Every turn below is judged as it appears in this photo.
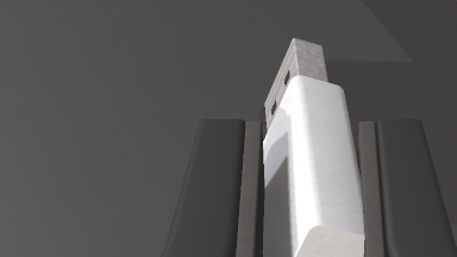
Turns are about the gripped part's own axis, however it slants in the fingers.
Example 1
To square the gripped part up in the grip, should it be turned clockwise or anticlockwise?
anticlockwise
